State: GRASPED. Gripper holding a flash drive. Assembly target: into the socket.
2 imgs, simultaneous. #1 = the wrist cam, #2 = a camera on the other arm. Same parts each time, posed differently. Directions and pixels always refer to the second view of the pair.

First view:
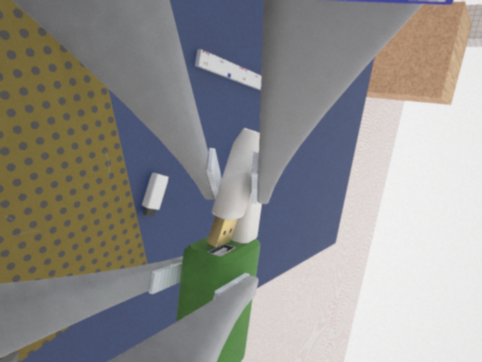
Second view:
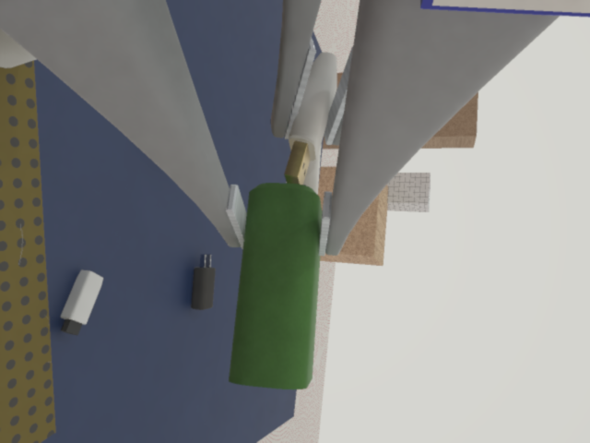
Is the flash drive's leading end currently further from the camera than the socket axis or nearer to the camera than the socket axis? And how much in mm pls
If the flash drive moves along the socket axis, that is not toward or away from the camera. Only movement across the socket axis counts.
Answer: 0.4 mm further

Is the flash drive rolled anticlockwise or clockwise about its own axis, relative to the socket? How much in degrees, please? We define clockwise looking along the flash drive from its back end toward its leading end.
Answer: 0°

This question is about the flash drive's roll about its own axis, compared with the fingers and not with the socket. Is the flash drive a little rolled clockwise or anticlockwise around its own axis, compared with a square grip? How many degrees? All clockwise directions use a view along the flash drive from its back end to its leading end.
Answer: 22° clockwise

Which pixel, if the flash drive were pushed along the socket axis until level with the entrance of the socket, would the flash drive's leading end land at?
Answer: (292, 191)

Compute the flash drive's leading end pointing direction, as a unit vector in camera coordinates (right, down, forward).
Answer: [-0.27, 0.93, -0.25]

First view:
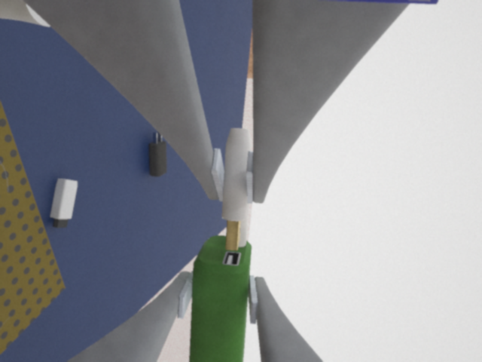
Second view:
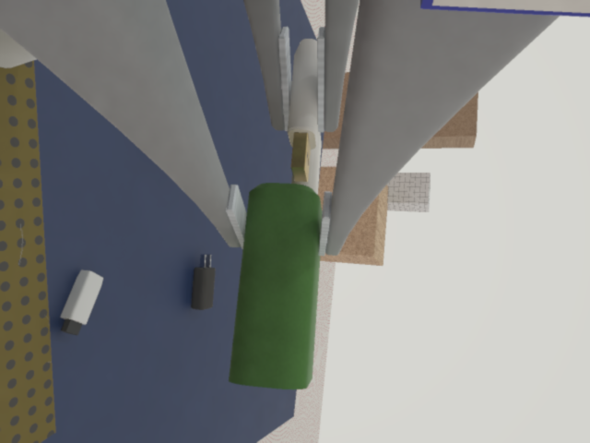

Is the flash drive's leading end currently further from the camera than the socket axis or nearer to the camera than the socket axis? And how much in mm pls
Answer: 0.0 mm

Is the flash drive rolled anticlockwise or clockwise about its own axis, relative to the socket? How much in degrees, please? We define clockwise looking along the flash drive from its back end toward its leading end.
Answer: 0°

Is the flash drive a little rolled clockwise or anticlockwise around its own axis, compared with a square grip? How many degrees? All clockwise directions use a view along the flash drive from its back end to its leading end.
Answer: 0°

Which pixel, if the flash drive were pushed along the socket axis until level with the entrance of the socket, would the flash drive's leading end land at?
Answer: (298, 191)

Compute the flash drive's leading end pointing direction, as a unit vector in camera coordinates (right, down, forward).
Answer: [-0.08, 0.97, -0.23]

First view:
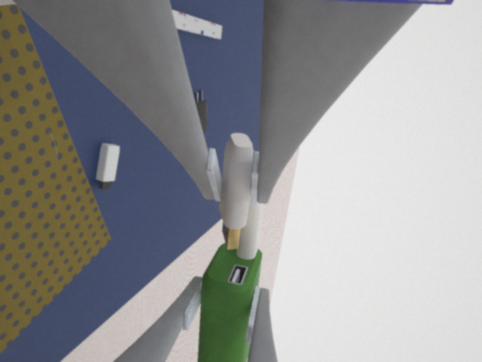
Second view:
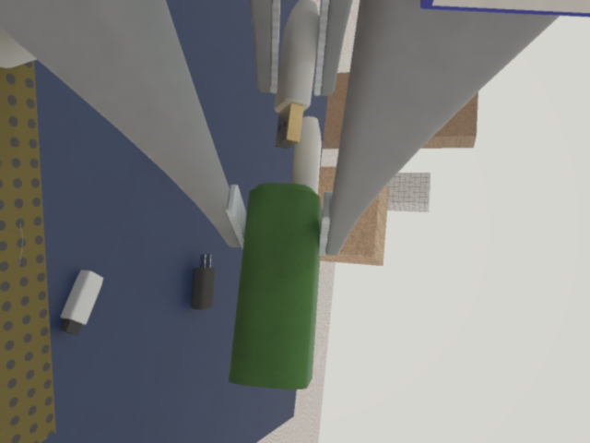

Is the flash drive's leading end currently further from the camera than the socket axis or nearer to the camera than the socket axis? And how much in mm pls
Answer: 0.8 mm further

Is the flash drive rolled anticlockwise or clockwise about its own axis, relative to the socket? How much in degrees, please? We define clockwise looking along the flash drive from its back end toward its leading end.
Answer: 27° anticlockwise

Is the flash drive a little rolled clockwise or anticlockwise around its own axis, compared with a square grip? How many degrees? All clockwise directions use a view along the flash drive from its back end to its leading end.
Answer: 18° anticlockwise

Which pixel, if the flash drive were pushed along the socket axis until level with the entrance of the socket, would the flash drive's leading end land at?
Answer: (282, 191)

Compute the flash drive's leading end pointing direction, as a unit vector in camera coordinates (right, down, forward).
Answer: [-0.12, 0.99, -0.04]

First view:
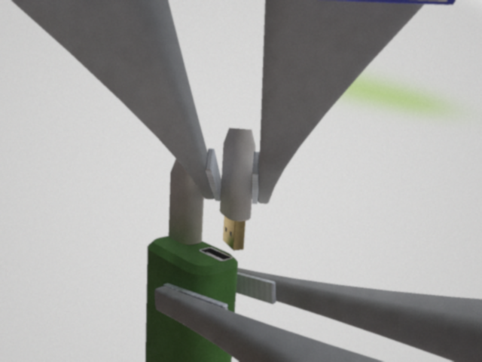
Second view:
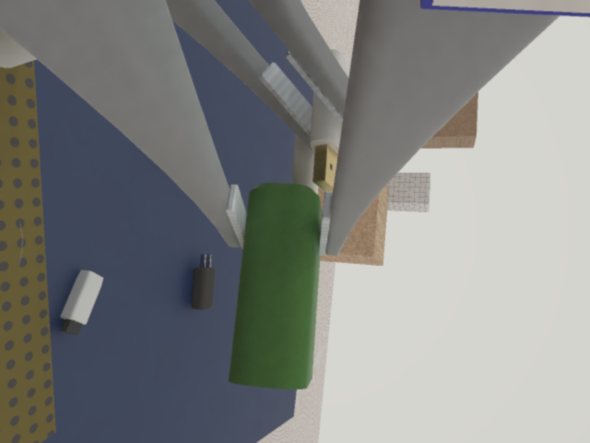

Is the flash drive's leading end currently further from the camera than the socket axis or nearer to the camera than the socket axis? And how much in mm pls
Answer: 0.6 mm nearer

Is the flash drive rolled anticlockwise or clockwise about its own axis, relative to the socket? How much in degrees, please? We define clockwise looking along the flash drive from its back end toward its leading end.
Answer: 22° clockwise

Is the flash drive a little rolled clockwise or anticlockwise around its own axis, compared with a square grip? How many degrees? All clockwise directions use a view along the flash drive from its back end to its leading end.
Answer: 27° anticlockwise

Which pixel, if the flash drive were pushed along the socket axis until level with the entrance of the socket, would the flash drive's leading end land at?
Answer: (326, 193)

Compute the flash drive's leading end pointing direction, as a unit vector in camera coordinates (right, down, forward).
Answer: [-0.08, 0.97, -0.23]
